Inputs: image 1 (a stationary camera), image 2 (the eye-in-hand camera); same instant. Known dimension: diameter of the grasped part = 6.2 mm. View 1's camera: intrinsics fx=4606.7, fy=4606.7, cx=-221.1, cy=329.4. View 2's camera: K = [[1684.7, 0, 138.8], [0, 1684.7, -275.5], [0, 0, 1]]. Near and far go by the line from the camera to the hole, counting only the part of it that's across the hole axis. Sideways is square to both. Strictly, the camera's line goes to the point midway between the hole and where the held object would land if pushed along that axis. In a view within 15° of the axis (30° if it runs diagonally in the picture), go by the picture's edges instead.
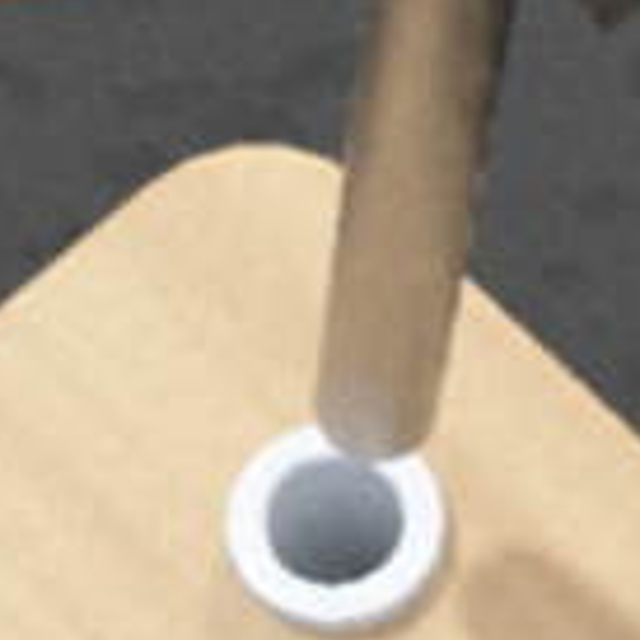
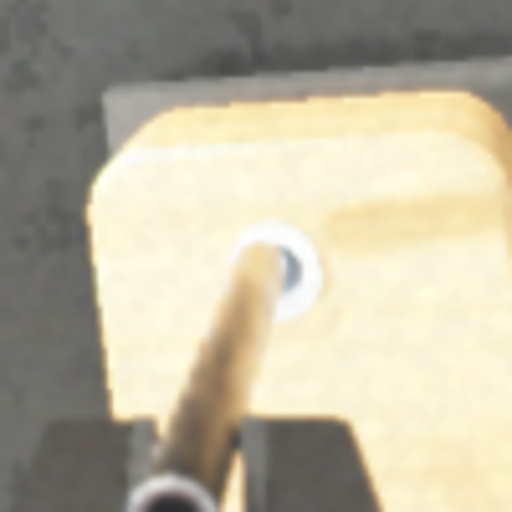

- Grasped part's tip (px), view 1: (375, 407)
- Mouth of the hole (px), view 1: (333, 520)
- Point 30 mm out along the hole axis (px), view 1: (273, 250)
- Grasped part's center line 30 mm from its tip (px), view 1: (421, 123)
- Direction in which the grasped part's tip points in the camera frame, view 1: [0.05, 0.43, 0.90]
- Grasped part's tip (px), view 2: (260, 267)
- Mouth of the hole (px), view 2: (274, 273)
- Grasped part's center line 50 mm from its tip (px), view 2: (214, 401)
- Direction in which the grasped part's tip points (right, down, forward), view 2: [0.15, 0.09, 0.98]
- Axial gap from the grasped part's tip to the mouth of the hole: 9 mm
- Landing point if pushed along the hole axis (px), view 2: (273, 243)
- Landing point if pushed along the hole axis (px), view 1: (389, 480)
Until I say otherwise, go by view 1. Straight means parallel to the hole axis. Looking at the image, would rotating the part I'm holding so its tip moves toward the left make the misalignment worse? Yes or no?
Yes
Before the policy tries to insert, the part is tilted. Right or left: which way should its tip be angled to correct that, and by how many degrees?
Right, 8 degrees
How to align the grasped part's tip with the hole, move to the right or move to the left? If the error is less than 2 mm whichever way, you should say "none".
Left
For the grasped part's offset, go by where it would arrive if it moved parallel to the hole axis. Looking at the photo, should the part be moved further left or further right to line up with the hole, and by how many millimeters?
Further left, 3 mm
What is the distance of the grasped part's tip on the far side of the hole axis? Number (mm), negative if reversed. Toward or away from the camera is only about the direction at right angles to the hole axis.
2
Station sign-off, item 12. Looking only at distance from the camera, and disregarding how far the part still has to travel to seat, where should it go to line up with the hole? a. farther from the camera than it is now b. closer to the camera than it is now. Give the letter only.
b
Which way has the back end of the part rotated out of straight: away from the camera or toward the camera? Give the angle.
Toward the camera, 3°
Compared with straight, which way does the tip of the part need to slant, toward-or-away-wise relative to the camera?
Toward the camera
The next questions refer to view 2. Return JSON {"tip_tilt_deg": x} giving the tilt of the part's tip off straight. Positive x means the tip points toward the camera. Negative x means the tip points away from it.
{"tip_tilt_deg": -8}
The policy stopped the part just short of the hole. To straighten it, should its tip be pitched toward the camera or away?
Its tip should be pitched toward the camera.
